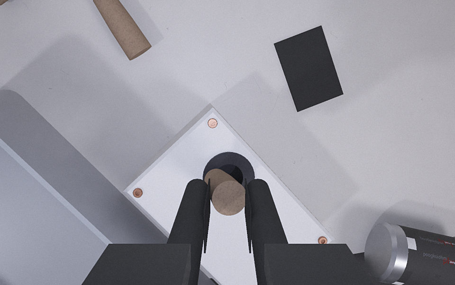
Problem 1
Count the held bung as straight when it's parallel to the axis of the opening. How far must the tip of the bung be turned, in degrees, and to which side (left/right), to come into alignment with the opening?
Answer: 6 degrees, right
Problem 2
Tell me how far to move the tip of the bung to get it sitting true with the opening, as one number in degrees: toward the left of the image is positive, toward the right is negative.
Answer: -6°
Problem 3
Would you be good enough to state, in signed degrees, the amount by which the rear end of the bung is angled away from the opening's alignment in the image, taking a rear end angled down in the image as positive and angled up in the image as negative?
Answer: -2°
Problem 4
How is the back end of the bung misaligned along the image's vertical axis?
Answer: Tilted up
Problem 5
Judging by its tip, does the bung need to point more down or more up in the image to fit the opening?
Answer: up
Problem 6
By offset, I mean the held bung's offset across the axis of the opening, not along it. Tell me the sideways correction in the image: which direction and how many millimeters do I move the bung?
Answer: Right, 6.7 mm
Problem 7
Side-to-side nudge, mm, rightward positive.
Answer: 6.7 mm
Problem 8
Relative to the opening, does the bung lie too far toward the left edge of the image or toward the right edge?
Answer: It lies too far toward the left edge.
